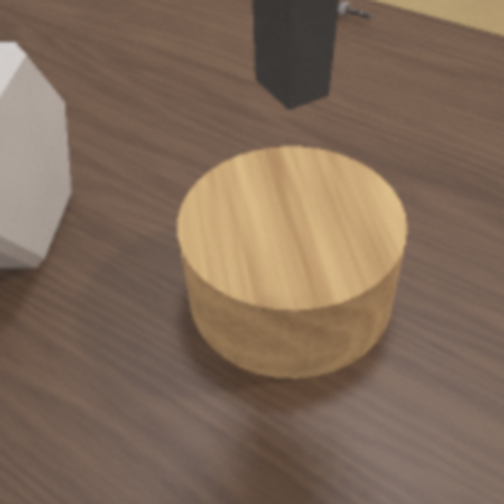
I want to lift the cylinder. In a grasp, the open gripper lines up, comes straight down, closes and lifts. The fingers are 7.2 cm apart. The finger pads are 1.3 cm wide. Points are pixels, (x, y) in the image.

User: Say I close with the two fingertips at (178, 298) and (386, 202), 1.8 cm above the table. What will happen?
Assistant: It's held firmly, and lifts cleanly.
